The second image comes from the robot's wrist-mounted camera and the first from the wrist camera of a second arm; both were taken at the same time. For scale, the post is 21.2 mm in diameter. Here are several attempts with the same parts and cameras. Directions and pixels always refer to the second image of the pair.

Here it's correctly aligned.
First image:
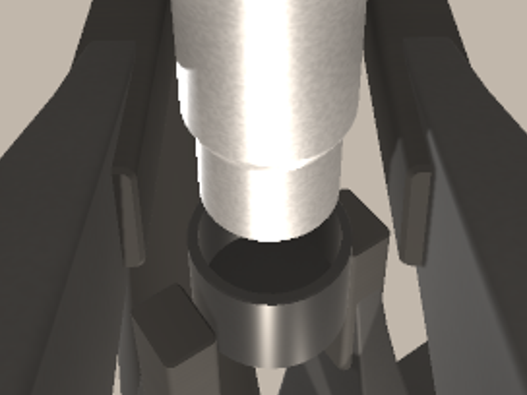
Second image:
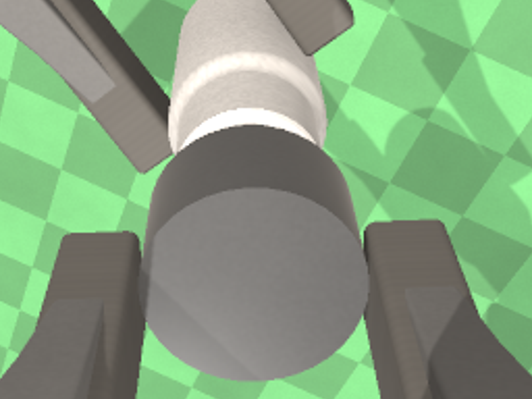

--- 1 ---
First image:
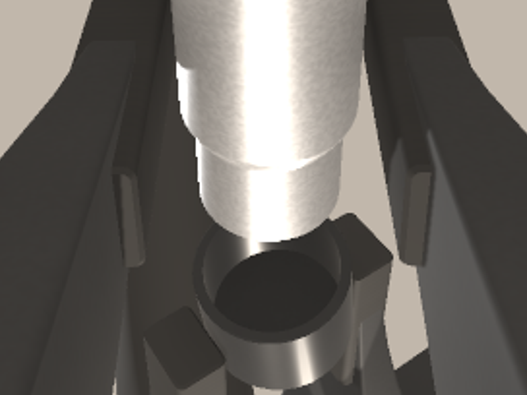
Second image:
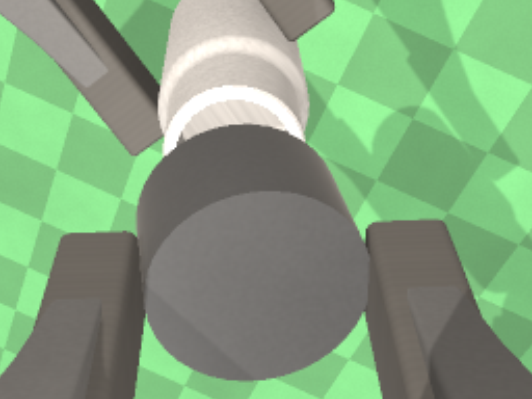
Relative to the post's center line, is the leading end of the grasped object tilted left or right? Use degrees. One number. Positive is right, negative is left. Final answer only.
-7
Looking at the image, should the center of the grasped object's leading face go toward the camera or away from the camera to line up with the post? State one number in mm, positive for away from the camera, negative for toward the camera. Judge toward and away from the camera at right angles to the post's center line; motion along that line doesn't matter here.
+0.1
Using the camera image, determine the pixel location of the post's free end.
[234, 155]

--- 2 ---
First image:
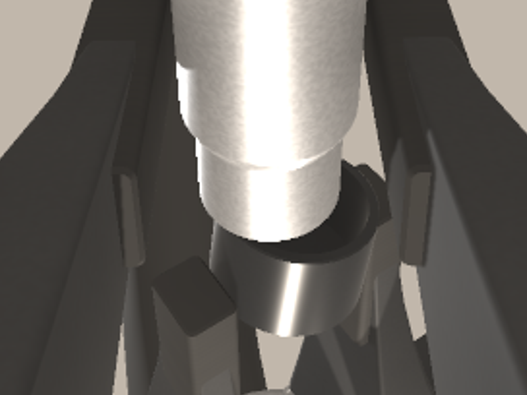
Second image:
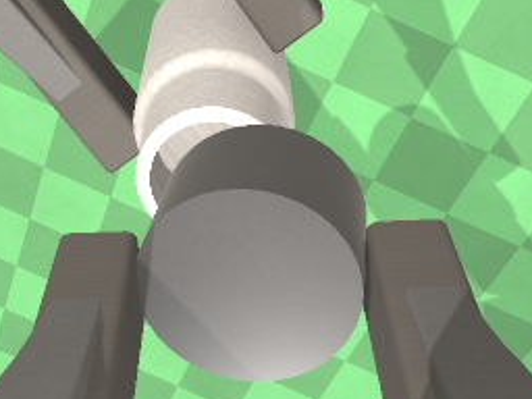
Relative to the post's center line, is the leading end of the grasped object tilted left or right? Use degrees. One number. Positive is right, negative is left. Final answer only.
+8
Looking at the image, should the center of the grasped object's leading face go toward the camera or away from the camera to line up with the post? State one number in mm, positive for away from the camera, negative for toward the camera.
-1.1
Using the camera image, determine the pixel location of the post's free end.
[212, 180]
